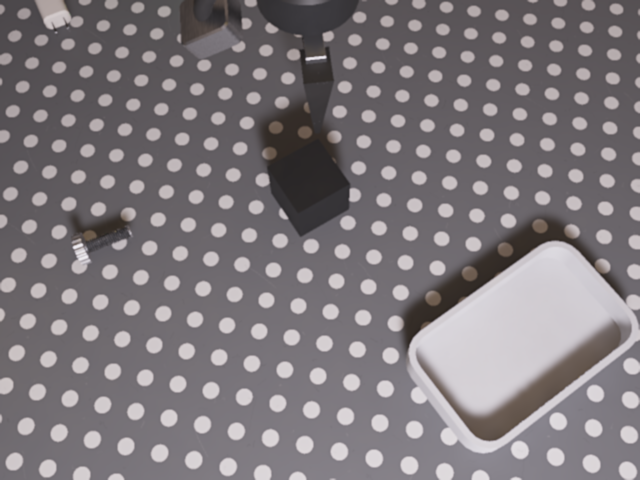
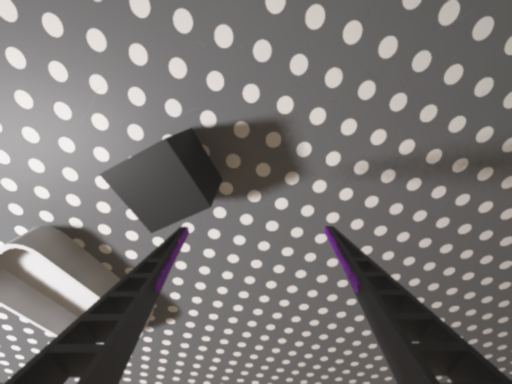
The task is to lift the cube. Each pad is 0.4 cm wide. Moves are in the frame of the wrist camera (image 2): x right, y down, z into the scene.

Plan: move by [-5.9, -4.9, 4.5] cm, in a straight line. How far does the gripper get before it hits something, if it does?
About 4.1 cm
